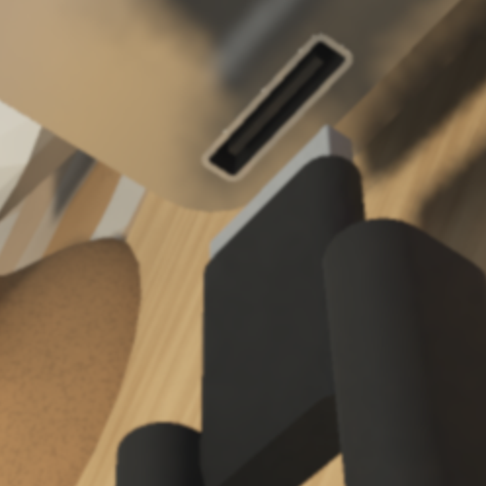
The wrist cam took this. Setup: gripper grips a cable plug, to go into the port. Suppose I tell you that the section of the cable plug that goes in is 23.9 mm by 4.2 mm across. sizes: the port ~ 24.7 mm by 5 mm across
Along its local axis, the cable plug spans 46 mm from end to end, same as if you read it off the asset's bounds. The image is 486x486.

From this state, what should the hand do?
It's lined up and straight, so push it straight in.
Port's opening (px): (274,111)
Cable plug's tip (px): (278,192)
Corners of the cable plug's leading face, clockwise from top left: (326,122), (352,139), (234,257), (209,242)
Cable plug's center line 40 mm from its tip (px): (288,418)
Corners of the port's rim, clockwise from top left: (319,38), (348,58), (233,177), (206,160)
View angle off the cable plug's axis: 38°
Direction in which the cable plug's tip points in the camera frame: [0.02, -0.71, 0.71]
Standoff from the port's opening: 18.2 mm
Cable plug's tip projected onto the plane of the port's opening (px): (275,110)
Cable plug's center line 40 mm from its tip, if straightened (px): (287,417)
